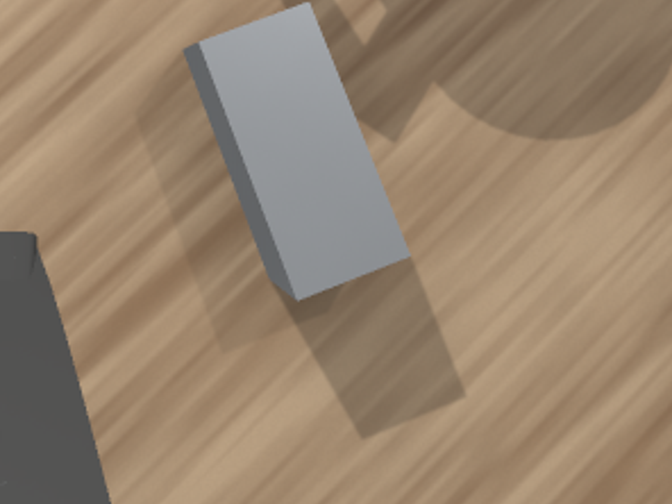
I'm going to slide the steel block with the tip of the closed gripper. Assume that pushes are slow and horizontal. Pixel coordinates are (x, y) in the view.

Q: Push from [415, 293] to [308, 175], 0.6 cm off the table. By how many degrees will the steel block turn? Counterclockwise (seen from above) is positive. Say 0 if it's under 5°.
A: 0
